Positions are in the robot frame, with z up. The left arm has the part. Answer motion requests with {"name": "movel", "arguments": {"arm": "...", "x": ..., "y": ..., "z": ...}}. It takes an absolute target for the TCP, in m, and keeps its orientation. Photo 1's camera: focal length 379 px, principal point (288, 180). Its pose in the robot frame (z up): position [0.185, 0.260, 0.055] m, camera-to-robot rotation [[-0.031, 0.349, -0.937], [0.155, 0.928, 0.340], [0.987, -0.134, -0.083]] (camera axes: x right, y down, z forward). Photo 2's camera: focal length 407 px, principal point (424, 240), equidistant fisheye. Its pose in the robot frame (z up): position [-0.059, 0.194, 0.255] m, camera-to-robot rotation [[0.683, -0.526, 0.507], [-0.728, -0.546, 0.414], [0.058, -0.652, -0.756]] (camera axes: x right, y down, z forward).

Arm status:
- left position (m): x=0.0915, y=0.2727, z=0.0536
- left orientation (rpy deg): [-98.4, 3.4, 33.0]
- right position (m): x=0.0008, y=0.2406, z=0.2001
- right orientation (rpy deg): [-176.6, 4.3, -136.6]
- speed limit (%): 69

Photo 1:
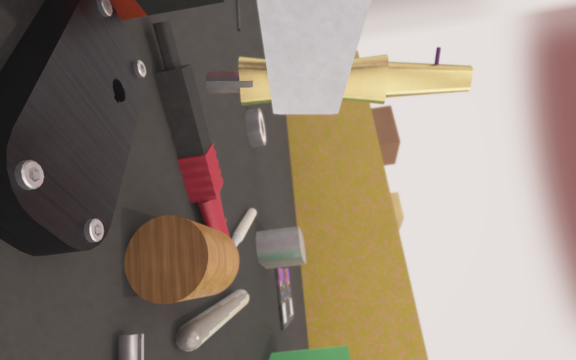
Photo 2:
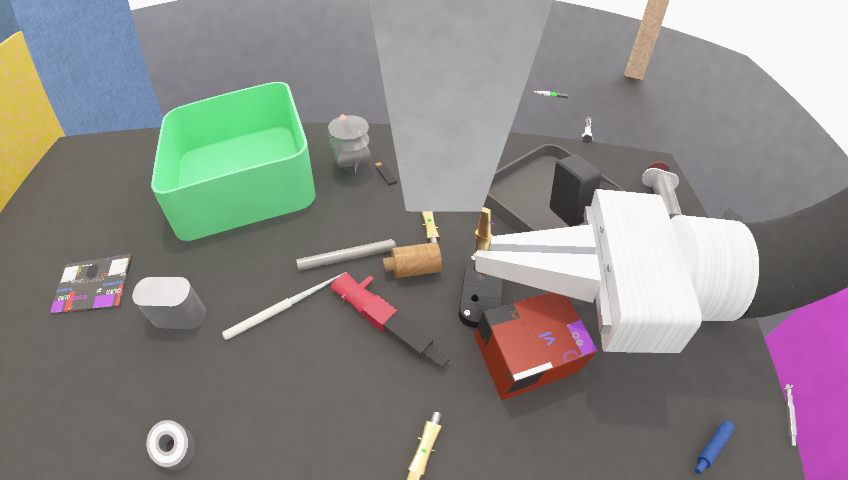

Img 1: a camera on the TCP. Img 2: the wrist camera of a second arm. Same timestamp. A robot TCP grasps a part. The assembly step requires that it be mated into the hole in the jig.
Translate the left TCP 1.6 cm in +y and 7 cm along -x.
{"name": "movel", "arguments": {"arm": "left", "x": 0.0215, "y": 0.2887, "z": 0.0536}}
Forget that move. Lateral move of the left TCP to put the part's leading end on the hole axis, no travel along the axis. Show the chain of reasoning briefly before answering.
Now at x=0.0915, y=0.2727, z=0.0536
Move by x=-0.0019, y=-0.0013, z=0.0000
x: 0.0915 - 0.0019 = 0.0896
y: 0.2727 - 0.0013 = 0.2714
z: 0.0536 + 0.0000 = 0.0536
Final answer: {"name": "movel", "arguments": {"arm": "left", "x": 0.0896, "y": 0.2714, "z": 0.0536}}
